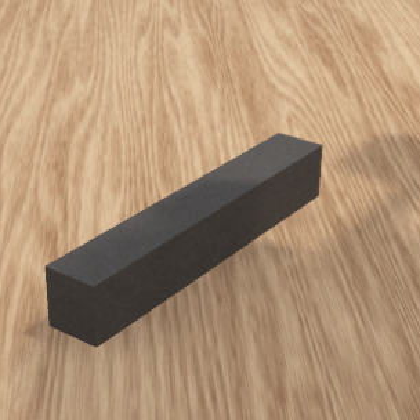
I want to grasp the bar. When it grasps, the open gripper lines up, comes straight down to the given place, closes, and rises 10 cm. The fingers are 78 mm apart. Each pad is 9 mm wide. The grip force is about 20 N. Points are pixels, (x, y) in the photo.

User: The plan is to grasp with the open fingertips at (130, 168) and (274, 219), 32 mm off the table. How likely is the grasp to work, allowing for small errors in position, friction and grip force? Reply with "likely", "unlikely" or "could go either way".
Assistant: unlikely
